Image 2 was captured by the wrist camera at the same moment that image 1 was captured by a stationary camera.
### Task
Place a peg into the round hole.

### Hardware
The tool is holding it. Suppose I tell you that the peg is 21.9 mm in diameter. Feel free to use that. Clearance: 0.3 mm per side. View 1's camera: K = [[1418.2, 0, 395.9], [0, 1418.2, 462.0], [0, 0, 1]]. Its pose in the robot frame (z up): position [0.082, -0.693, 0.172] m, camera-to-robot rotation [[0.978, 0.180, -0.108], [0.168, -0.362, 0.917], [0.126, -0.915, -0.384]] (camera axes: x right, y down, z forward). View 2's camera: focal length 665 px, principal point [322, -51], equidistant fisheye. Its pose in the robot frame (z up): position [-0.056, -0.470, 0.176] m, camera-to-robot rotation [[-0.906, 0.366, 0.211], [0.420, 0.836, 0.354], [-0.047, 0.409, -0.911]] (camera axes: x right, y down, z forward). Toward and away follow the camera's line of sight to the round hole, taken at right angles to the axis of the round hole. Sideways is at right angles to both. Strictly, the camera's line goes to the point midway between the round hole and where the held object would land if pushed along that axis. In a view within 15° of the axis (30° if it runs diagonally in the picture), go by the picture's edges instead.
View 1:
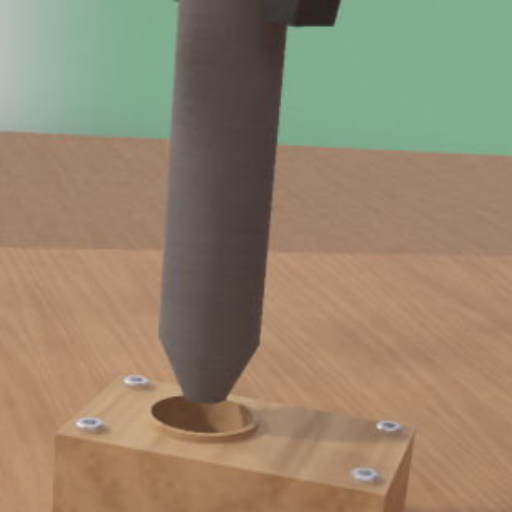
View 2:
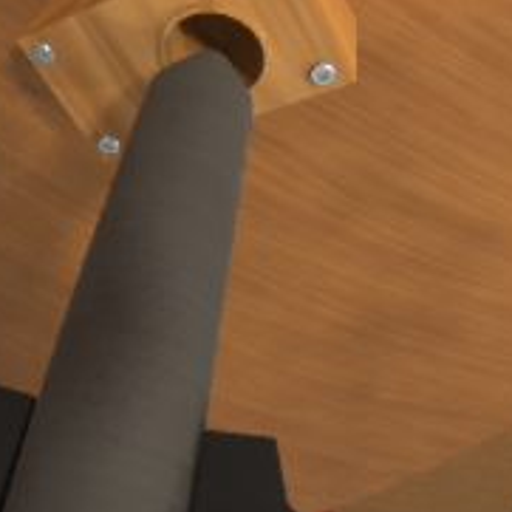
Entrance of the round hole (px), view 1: [202, 413]
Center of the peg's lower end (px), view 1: [204, 396]
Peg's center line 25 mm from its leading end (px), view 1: [213, 285]
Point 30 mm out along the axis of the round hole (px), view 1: [212, 282]
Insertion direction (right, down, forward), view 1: [-0.13, 0.91, 0.38]
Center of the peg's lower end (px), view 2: [209, 67]
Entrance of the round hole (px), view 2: [214, 56]
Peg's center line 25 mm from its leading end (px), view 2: [188, 145]
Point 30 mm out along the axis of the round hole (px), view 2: [184, 145]
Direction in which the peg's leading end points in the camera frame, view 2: [0.02, -0.43, 0.90]
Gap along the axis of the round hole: 4.1 mm
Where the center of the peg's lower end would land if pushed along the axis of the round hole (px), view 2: [213, 57]
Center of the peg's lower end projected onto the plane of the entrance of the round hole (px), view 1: [203, 413]
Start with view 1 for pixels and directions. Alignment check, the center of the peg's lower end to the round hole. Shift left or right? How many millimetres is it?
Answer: Left, 0.3 mm
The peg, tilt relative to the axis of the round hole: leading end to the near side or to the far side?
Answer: Near side
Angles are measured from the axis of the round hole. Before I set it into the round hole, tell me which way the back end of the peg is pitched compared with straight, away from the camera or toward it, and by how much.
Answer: Away from the camera by 2°
